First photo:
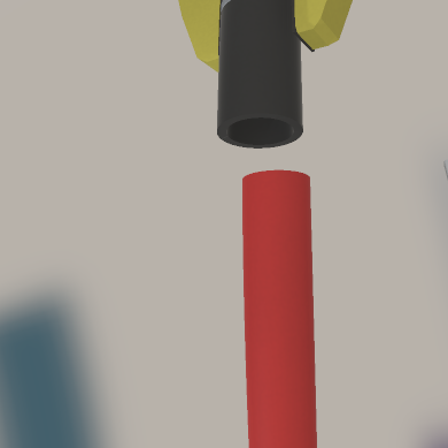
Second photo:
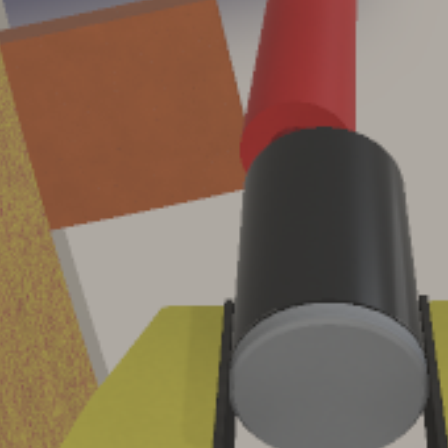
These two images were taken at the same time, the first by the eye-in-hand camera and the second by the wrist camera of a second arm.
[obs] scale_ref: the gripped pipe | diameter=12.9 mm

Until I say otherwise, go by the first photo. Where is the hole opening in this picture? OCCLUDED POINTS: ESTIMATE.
(259, 132)
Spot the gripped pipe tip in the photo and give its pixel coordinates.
(276, 179)
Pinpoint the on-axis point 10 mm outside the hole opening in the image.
(260, 179)
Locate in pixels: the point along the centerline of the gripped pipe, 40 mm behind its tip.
(281, 391)
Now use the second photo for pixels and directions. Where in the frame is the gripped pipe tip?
(297, 153)
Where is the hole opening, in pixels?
(324, 194)
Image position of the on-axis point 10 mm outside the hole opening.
(323, 145)
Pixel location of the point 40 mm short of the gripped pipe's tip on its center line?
(310, 19)
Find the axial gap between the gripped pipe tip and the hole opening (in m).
0.0102 m
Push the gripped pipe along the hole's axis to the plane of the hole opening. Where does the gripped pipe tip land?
(296, 203)
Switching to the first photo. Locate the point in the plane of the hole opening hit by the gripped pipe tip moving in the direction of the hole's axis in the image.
(275, 130)
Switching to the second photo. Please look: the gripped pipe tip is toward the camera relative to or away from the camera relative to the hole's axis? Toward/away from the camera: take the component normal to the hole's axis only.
Away
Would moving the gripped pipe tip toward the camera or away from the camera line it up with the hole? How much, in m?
Toward, 0.0011 m
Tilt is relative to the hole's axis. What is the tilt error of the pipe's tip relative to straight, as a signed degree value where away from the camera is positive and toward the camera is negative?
-4°
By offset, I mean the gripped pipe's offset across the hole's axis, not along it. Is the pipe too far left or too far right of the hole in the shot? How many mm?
Left, 2.9 mm
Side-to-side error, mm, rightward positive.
-2.9 mm
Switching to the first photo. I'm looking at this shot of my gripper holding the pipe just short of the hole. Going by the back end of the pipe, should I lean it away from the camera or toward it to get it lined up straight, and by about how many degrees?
Toward the camera, 4°
